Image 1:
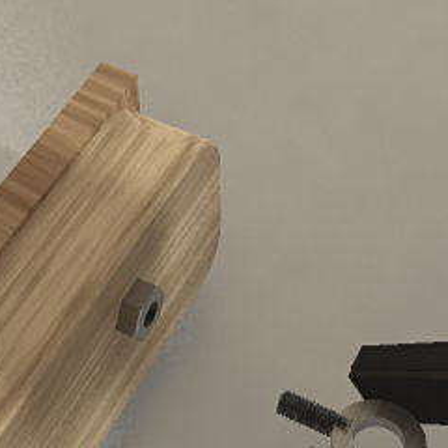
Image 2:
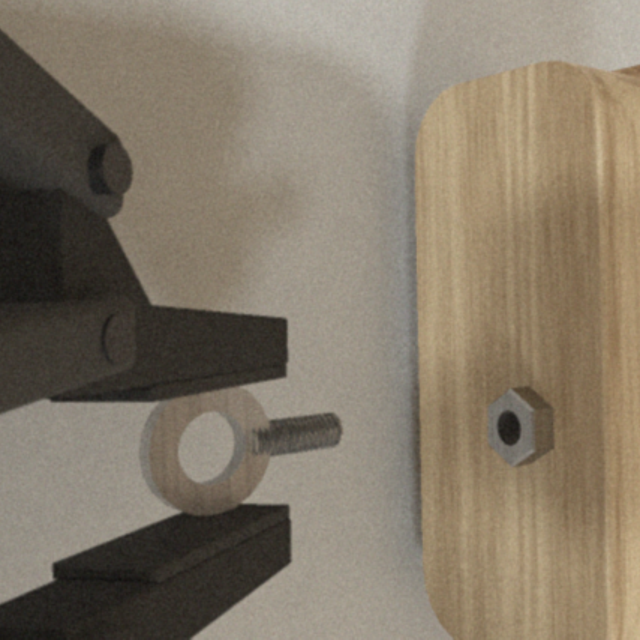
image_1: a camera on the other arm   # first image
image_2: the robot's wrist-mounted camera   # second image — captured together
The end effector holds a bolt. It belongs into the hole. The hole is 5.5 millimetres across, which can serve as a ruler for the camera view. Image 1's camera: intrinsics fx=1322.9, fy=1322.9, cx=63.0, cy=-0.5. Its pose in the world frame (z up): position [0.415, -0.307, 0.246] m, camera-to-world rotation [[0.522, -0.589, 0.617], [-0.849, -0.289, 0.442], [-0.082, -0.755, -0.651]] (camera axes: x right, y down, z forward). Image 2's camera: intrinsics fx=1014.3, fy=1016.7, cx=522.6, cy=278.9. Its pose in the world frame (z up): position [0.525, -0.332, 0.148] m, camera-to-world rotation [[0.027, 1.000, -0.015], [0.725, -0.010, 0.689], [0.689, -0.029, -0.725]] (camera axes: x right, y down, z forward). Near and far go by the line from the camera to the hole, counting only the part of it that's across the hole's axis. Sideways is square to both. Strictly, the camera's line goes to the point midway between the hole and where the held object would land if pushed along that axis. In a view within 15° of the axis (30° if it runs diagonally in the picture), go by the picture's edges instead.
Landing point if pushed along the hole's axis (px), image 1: (145, 338)
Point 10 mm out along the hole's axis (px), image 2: (459, 435)
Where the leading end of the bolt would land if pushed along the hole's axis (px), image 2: (488, 410)
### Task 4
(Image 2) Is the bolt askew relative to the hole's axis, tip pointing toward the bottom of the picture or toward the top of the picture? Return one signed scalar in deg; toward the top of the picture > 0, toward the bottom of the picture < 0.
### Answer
1
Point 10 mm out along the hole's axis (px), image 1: (197, 335)
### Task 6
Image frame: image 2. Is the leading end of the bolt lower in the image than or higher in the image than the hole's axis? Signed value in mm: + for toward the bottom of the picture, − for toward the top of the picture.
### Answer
-3.1
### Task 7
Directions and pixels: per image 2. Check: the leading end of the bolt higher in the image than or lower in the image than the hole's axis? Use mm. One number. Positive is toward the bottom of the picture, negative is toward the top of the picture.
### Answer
-3.1
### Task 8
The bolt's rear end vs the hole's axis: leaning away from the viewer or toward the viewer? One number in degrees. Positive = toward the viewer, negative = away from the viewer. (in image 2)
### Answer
1
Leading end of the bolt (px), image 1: (281, 401)
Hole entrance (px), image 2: (509, 428)
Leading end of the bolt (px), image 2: (333, 429)
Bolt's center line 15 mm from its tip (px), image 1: (358, 435)
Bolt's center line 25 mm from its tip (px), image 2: (158, 453)
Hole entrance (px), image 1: (150, 314)
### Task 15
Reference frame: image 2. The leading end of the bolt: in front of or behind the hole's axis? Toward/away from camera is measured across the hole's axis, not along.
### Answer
Behind
